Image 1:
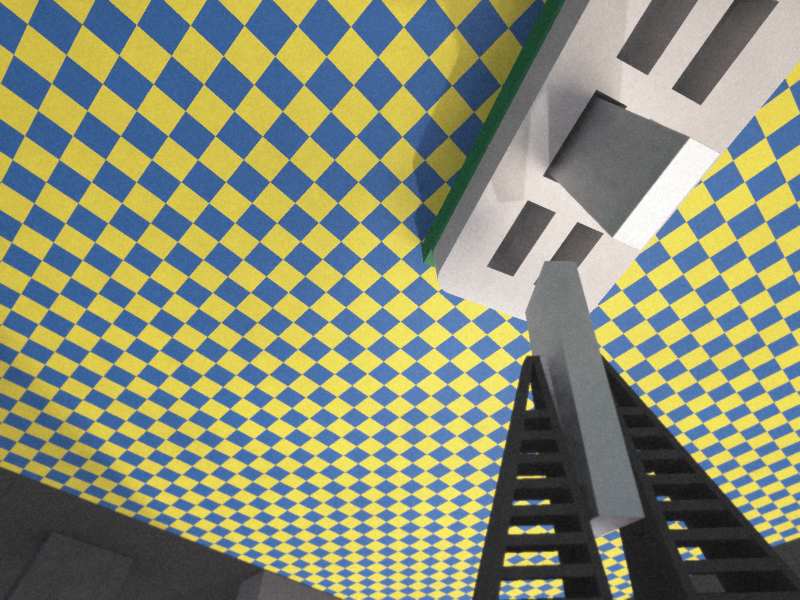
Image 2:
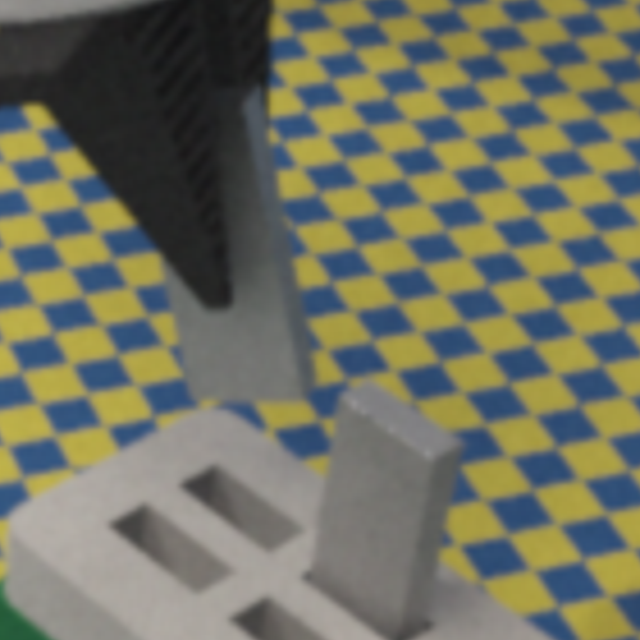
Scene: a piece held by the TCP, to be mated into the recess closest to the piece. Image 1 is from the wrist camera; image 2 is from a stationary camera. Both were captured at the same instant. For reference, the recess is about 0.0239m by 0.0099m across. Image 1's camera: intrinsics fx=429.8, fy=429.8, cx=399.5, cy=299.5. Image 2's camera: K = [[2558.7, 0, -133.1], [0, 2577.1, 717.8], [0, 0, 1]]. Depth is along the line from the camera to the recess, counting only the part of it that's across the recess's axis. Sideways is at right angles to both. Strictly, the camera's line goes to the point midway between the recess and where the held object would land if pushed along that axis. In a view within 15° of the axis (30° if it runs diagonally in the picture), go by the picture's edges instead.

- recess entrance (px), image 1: [520, 240]
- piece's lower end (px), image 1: [548, 288]
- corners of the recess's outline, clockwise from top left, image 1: [527, 200], [556, 212], [513, 276], [486, 266]
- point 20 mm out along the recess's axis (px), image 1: [538, 274]
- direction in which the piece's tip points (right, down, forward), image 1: [0.04, -0.81, 0.59]
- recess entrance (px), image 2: [241, 507]
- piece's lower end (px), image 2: [254, 391]
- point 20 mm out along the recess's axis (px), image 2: [252, 421]
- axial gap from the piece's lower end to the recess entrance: 26.9 mm
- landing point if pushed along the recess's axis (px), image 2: [239, 508]
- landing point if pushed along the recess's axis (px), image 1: [521, 241]

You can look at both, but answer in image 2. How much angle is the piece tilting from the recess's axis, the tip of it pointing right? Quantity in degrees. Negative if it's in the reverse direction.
17

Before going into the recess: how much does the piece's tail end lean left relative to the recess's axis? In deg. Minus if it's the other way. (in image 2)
17

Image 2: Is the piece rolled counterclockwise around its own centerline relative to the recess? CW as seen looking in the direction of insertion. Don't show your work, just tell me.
yes

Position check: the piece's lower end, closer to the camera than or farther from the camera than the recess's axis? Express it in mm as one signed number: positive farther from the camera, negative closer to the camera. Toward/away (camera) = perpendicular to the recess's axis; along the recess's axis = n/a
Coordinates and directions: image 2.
-0.3

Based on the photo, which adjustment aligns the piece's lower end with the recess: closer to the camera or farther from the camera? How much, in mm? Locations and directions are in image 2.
farther, 0.3 mm

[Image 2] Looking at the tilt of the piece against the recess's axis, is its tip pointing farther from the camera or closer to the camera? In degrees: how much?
closer, 9 deg

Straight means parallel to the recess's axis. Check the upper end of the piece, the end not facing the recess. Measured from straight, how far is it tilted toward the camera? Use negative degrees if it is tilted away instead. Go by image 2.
-9°
